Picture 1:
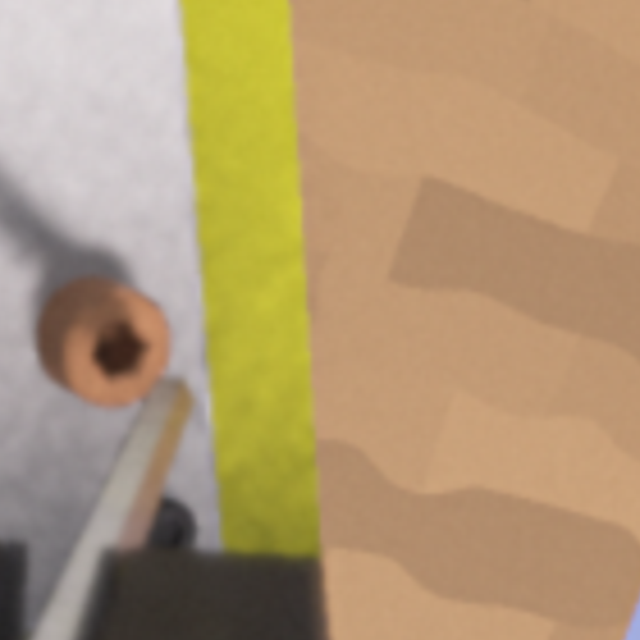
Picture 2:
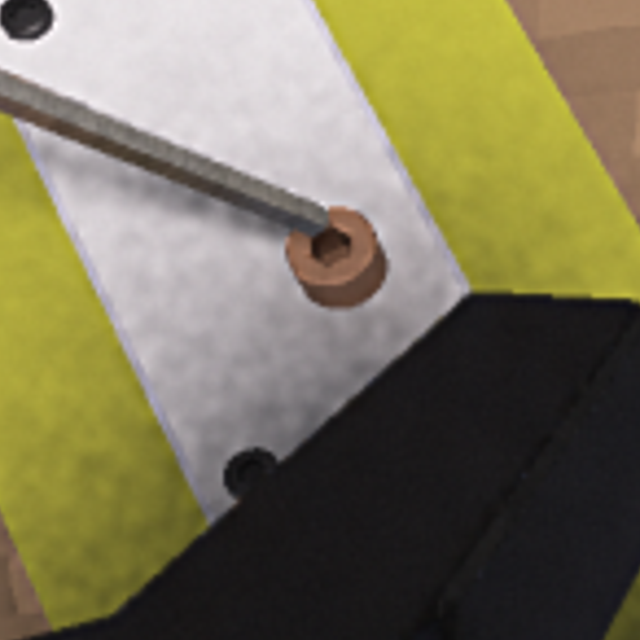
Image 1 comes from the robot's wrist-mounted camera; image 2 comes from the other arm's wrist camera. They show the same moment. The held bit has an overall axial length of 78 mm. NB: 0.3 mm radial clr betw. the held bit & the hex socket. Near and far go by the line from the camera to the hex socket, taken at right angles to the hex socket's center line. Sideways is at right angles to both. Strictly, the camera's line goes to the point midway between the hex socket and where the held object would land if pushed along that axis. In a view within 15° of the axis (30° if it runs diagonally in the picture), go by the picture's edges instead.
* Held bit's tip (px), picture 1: (170, 398)
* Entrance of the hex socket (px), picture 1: (121, 350)
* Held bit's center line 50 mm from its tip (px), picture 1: (96, 573)
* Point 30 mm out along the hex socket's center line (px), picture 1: (346, 462)
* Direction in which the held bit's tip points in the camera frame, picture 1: [0.09, -0.29, 0.95]
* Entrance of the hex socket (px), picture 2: (329, 243)
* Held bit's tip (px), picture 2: (318, 219)
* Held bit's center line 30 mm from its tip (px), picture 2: (37, 105)
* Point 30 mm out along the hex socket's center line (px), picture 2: (236, 62)
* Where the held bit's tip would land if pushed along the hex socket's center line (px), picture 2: (337, 257)
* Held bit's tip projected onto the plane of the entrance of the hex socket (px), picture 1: (123, 374)
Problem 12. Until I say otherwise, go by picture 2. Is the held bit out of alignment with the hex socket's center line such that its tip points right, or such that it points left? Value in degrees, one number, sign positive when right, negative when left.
31
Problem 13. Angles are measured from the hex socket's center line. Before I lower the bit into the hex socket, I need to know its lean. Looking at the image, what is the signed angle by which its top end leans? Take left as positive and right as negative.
31°
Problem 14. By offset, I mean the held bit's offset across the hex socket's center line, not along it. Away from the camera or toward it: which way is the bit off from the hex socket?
toward
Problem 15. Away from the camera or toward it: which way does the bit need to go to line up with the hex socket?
away
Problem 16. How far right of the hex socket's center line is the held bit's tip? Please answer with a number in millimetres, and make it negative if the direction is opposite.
0
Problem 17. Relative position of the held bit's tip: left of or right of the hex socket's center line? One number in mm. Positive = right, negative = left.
0
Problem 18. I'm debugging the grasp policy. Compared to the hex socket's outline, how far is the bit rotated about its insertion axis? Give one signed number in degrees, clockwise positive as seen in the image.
9°
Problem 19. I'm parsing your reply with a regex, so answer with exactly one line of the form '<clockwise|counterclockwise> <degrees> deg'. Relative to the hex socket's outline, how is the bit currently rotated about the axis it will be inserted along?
clockwise 9 deg
